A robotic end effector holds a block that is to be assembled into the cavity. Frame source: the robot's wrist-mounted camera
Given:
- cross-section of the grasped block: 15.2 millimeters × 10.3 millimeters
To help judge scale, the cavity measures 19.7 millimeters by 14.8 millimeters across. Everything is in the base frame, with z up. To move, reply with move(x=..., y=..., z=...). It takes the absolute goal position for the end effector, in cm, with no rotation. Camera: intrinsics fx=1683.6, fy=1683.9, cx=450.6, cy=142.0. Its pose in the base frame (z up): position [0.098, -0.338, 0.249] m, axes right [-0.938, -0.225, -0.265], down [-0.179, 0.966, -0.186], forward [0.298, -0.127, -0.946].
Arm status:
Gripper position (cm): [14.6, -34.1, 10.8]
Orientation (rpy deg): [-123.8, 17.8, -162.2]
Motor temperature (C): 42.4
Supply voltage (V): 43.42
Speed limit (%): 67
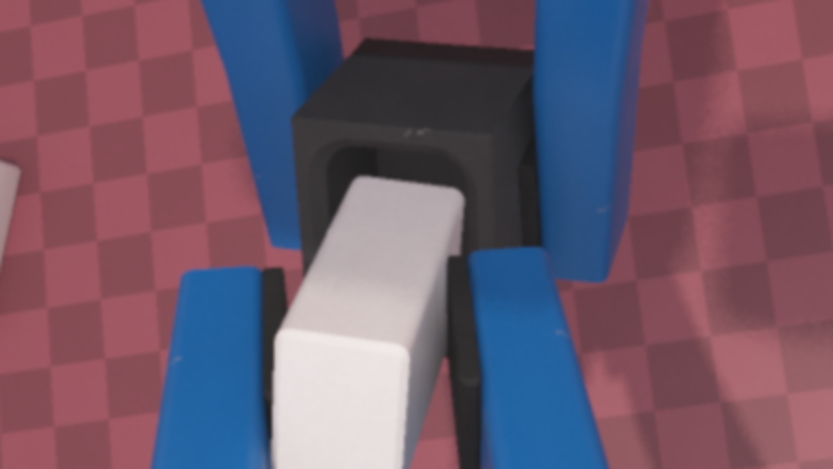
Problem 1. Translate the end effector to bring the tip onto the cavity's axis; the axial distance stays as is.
move(x=15.1, y=-33.6, z=10.5)
